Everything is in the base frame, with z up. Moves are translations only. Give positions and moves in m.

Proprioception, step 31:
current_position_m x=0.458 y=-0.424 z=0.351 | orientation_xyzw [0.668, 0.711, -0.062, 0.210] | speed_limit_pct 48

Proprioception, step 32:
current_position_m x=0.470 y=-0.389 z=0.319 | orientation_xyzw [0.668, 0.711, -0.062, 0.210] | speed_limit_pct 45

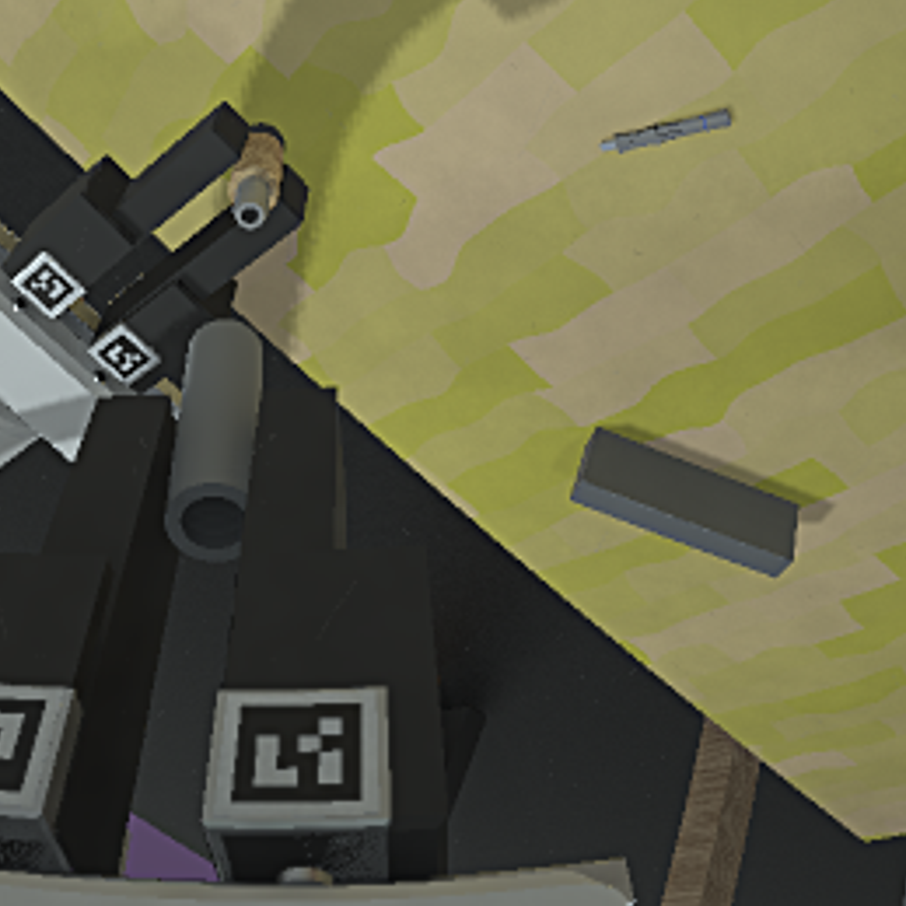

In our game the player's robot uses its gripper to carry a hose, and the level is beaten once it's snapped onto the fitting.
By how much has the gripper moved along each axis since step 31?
x=0.012 y=0.035 z=-0.032
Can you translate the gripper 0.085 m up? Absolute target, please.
x=0.470 y=-0.389 z=0.404
